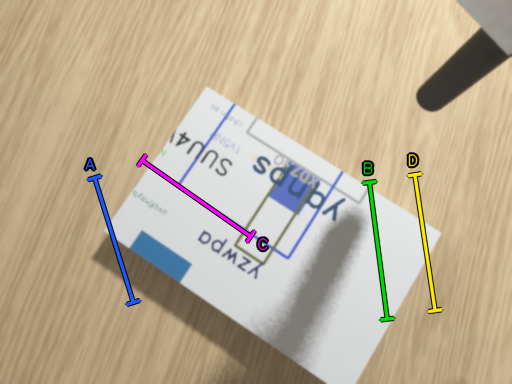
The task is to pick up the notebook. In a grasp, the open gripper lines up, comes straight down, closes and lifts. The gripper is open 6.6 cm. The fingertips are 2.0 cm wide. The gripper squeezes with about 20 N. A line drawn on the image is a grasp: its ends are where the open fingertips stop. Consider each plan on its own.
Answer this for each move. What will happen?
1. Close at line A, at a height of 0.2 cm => It slips out as the fingers close.
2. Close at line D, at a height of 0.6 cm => It slips out as the fingers close.
